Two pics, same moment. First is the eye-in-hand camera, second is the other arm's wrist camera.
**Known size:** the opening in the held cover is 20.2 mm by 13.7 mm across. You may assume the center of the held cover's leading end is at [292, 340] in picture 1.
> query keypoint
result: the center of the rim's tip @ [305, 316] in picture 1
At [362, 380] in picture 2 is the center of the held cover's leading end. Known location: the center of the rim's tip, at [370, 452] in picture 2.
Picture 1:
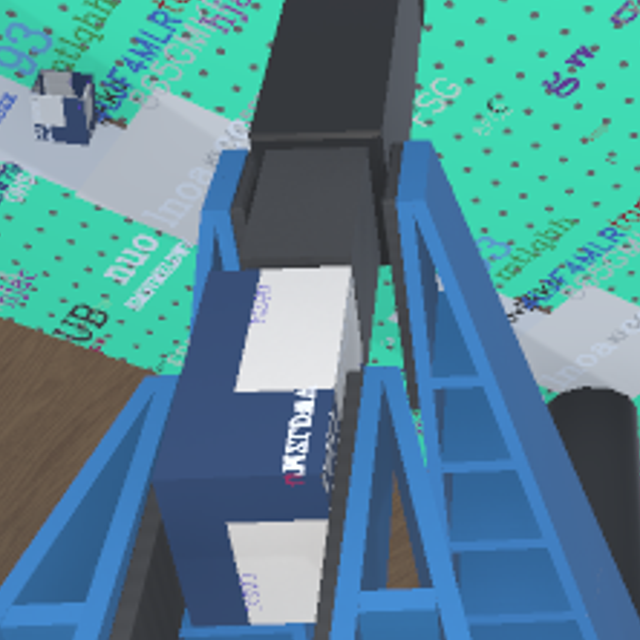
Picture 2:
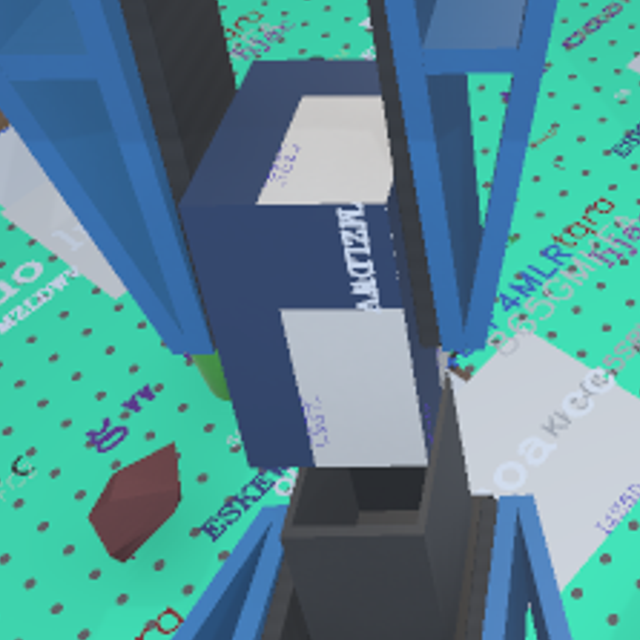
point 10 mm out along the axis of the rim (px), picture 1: [294, 380]
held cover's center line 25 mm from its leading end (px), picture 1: [260, 522]
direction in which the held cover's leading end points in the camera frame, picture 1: [-0.03, -0.53, 0.85]
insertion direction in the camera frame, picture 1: [-0.01, -0.56, 0.83]
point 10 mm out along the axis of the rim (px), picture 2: [353, 378]
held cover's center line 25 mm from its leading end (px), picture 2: [320, 162]
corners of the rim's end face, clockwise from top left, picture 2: [323, 379], [450, 376], [423, 534], [279, 537]
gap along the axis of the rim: 6.6 mm
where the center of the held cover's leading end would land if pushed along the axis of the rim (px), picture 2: [373, 428]
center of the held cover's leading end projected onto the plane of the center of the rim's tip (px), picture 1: [300, 298]

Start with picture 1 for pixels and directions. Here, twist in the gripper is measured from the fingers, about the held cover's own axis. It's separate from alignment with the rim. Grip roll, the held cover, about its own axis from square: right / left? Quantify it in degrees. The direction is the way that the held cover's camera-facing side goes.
0 deg

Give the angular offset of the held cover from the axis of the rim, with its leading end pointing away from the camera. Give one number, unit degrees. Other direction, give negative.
+2

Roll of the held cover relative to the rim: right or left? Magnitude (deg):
0 deg

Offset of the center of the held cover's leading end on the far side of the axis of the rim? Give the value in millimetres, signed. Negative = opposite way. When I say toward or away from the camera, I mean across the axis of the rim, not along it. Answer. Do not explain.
-2.9

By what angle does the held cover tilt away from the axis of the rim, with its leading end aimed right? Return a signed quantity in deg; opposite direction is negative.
0

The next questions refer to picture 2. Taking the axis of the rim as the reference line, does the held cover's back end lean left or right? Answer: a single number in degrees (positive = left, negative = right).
-1

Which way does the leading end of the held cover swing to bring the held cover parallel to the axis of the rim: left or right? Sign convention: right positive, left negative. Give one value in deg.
+1

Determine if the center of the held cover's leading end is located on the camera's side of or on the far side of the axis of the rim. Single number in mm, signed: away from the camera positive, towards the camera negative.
+3.0

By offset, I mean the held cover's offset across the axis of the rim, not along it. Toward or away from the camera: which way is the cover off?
Away from the camera
